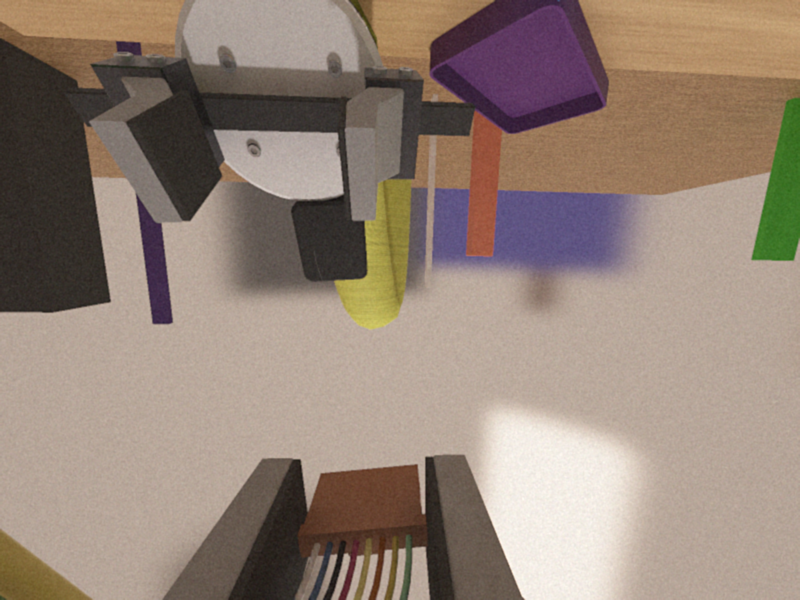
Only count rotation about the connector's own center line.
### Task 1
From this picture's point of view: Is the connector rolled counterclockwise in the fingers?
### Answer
Yes
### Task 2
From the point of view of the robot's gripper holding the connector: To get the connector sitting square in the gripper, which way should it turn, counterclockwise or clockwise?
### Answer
Clockwise
